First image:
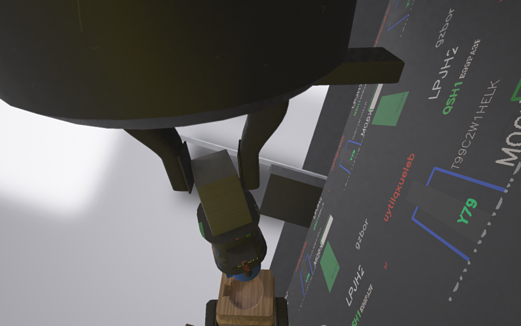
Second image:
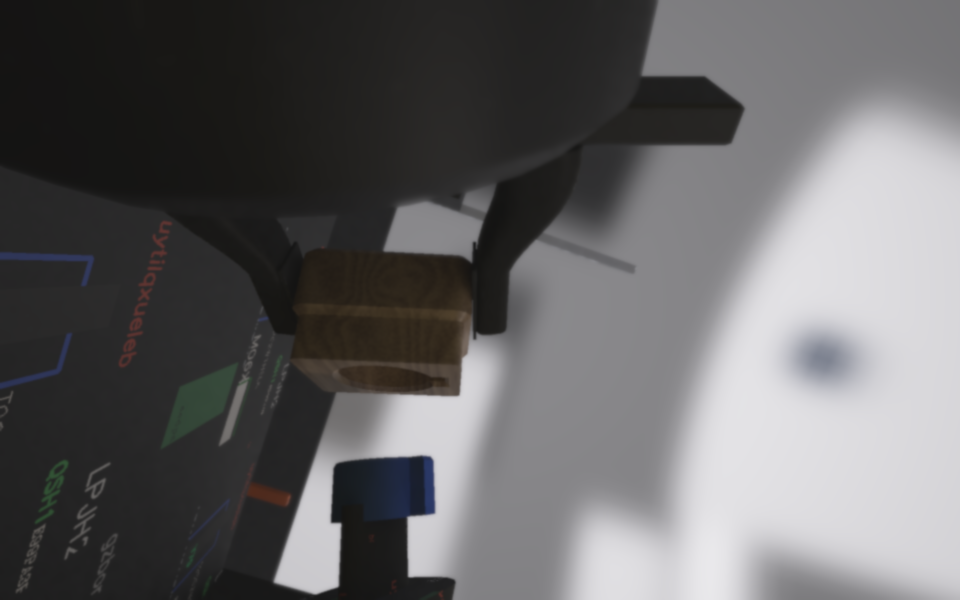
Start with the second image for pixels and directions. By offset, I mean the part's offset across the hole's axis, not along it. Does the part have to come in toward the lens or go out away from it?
in
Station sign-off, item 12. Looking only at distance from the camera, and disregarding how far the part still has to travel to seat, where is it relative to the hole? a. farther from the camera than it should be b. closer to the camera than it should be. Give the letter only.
a
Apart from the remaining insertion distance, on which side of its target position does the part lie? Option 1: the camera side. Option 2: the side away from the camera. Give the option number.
2
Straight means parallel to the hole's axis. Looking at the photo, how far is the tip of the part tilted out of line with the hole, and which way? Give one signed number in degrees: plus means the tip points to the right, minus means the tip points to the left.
-6°
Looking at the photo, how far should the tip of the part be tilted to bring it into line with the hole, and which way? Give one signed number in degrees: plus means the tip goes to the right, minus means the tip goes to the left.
6°
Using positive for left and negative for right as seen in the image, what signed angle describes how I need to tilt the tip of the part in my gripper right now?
-6°
